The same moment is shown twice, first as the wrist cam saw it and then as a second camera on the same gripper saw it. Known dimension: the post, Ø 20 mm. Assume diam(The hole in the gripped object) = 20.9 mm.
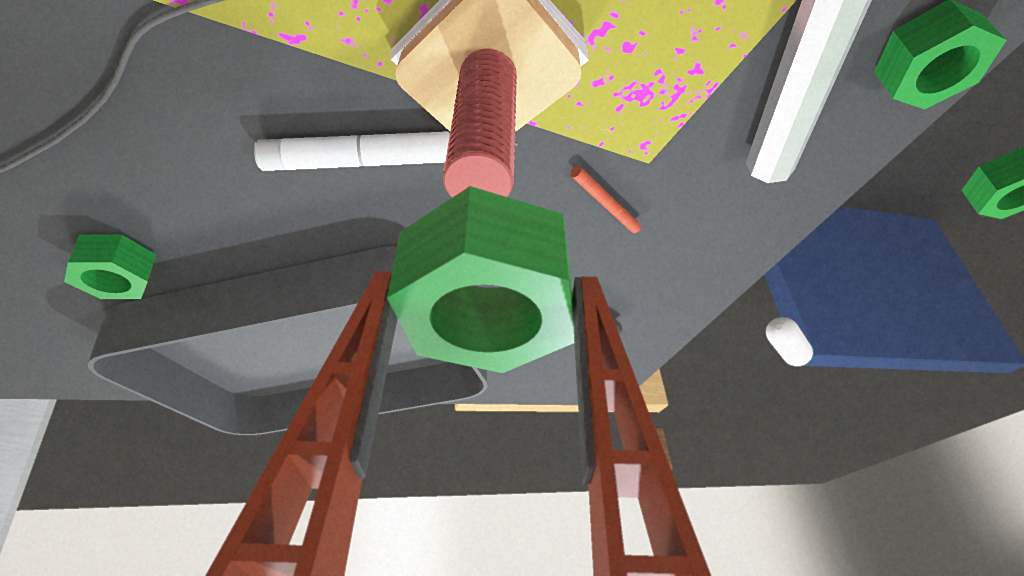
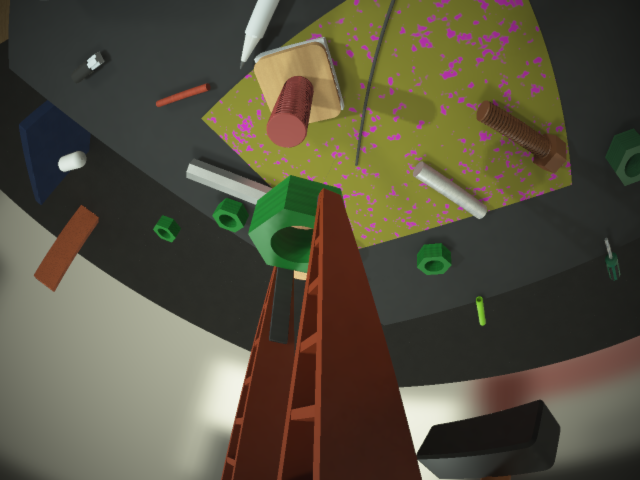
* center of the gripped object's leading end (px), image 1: (489, 254)
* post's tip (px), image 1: (477, 182)
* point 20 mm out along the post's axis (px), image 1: (472, 234)
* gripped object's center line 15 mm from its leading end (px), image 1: (486, 312)
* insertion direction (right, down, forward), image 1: [0.02, -0.77, 0.64]
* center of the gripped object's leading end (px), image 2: (304, 211)
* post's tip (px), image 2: (286, 131)
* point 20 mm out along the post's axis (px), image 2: (280, 154)
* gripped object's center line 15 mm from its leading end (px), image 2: (300, 241)
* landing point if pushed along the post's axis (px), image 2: (310, 152)
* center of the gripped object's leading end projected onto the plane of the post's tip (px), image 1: (497, 134)

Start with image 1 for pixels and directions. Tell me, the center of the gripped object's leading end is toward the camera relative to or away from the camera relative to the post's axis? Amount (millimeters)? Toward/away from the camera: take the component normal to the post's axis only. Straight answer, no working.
toward, 16.0 mm

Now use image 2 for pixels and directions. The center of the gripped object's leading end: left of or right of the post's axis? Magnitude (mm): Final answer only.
right, 13.6 mm

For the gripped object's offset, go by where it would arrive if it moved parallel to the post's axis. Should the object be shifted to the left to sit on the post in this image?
Yes
